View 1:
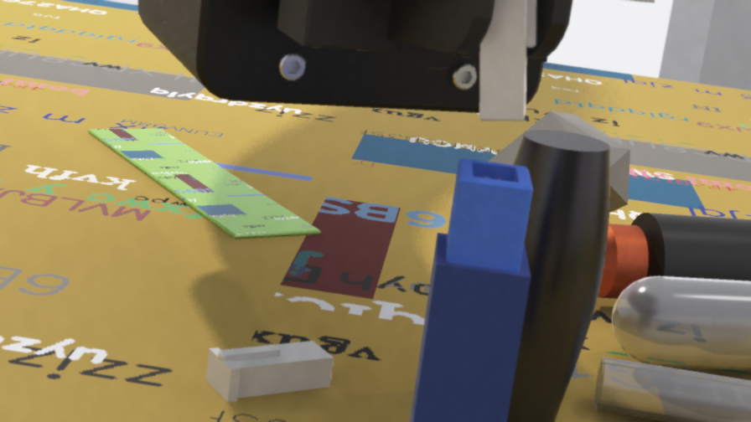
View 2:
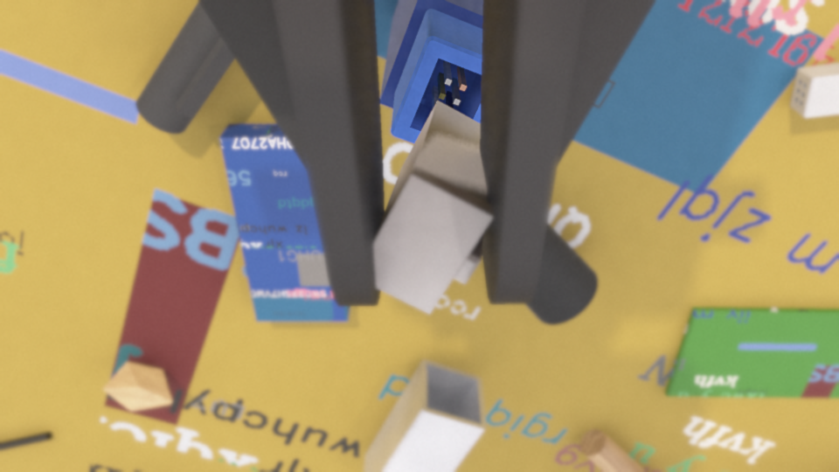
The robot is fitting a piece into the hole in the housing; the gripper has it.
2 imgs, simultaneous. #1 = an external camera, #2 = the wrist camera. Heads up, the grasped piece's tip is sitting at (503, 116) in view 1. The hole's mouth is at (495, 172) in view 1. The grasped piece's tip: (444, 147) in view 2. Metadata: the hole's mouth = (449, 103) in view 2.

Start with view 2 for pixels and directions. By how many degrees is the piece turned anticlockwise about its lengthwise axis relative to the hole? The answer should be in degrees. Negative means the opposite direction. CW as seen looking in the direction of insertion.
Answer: -5
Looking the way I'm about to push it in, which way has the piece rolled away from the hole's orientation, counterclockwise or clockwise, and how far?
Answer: Clockwise, 5°.
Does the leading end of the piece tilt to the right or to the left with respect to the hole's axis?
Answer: right
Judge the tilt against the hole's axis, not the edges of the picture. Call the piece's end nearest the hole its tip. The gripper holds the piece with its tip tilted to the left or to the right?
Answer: The tip is tilted to the right.
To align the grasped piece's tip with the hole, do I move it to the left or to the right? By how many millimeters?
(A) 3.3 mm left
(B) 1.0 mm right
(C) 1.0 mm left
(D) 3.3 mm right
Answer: B
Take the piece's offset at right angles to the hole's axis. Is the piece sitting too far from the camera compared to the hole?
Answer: Yes
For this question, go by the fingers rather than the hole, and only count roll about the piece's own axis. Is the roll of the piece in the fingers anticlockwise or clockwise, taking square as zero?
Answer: clockwise
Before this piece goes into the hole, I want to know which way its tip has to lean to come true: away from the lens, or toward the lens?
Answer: Toward the lens
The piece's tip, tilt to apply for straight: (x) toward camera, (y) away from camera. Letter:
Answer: x
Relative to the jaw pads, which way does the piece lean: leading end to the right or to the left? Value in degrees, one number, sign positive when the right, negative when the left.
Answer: 6
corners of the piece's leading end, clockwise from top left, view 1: (483, 112), (525, 112), (523, 121), (479, 121)
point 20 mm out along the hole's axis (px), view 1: (515, 43)
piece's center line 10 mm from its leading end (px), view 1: (503, 50)
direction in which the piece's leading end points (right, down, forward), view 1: [0.01, 0.98, 0.22]
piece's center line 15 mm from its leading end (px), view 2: (431, 203)
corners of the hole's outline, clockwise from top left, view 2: (438, 57), (491, 78), (460, 145), (409, 127)
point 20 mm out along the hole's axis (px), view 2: (457, 181)
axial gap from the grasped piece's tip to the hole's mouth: 9.1 mm
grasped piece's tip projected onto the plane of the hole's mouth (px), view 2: (442, 116)
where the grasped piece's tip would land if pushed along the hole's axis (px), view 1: (494, 174)
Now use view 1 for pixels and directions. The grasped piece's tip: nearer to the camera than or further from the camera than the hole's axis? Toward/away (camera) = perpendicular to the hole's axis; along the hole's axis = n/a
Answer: nearer
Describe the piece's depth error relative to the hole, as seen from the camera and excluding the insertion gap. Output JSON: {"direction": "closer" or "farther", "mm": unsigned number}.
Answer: {"direction": "closer", "mm": 1.9}
